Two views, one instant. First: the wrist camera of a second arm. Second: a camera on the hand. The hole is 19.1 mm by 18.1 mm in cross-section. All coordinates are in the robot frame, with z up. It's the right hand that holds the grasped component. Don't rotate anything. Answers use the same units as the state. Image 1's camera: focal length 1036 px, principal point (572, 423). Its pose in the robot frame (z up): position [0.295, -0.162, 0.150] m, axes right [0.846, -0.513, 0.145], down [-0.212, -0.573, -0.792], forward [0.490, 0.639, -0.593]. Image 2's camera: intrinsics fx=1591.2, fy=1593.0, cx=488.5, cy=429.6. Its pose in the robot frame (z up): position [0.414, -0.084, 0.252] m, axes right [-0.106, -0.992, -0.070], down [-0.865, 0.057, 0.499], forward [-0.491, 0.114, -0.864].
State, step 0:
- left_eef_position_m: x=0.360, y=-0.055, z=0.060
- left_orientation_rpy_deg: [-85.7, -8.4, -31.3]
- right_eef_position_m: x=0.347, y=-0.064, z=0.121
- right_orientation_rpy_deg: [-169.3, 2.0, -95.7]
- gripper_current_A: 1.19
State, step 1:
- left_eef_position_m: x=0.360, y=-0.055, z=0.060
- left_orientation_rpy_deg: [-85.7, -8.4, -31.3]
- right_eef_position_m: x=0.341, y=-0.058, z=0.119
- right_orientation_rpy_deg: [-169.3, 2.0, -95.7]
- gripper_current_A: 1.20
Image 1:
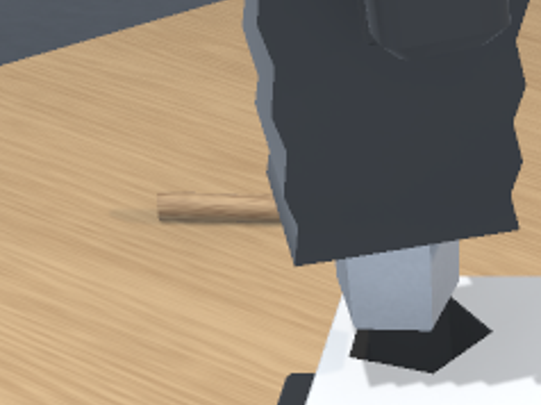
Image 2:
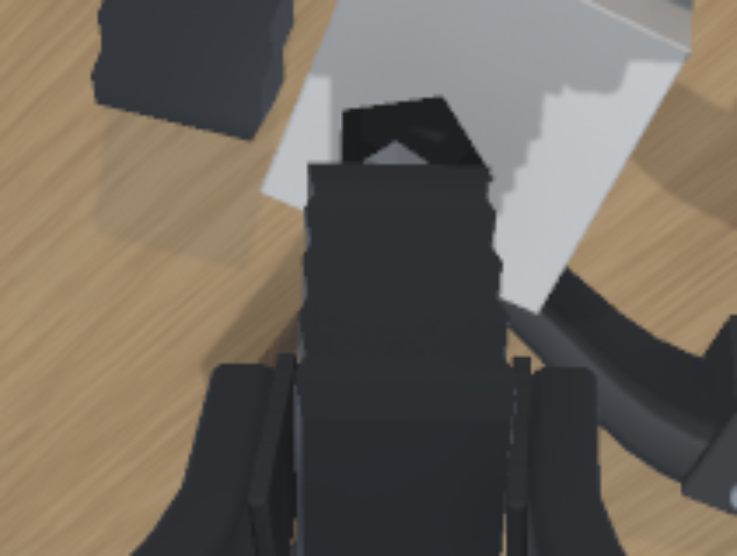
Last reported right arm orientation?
[-169.3, 2.0, -95.7]
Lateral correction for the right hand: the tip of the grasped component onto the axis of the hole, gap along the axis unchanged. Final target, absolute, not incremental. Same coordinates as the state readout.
x=0.343, y=-0.059, z=0.119
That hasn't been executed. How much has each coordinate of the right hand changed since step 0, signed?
x=-0.006, y=0.006, z=-0.002
